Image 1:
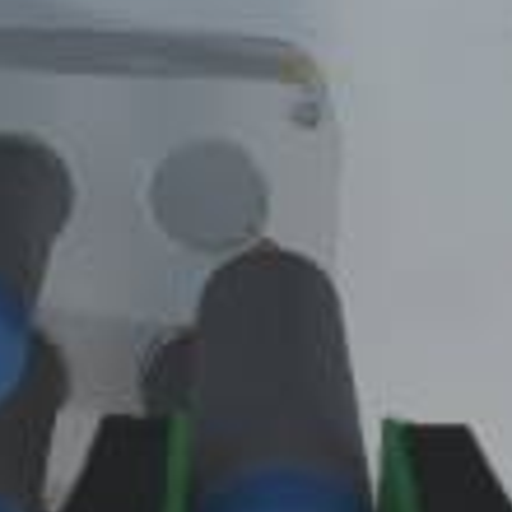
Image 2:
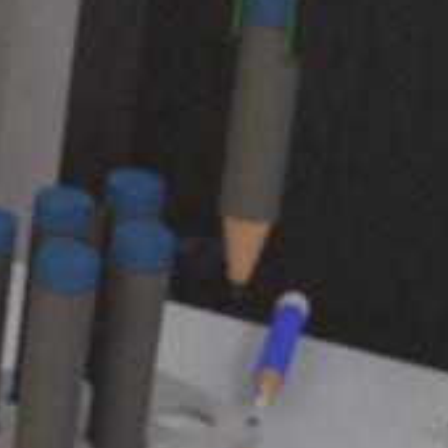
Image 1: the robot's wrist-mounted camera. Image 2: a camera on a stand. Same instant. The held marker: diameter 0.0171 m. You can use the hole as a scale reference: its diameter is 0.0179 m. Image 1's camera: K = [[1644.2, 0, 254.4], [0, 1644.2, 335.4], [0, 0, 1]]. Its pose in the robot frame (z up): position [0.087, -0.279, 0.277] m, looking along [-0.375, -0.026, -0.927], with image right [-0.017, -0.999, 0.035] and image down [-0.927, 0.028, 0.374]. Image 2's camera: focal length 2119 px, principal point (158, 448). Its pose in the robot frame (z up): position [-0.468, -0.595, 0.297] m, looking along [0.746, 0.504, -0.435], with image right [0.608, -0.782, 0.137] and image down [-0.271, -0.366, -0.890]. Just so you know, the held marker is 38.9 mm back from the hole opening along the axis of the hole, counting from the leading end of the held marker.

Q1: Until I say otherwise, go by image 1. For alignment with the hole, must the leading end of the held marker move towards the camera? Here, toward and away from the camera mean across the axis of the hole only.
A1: No
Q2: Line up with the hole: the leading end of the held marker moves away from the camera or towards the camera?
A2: Away
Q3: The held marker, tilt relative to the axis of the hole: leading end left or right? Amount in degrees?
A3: Right, 1.2°
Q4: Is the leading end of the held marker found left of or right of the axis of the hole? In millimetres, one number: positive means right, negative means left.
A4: 8.0
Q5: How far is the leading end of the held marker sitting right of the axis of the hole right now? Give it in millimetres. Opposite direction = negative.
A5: 8.0
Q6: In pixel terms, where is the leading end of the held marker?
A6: (264, 242)
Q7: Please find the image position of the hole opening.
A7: (205, 199)
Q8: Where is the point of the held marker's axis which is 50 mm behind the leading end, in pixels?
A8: (273, 397)
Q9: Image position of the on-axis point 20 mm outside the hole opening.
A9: (206, 241)
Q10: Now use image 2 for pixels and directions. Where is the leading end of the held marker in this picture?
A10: (235, 300)
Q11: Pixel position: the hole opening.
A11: (183, 415)
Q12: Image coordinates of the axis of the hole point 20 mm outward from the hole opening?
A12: (192, 354)
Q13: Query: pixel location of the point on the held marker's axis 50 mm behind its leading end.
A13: (259, 135)
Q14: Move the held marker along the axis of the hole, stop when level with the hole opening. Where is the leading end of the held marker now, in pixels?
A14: (215, 419)
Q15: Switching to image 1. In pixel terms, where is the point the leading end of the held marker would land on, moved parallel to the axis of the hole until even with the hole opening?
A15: (254, 161)
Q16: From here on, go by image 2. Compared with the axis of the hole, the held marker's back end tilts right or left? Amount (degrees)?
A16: Left, 1.1°
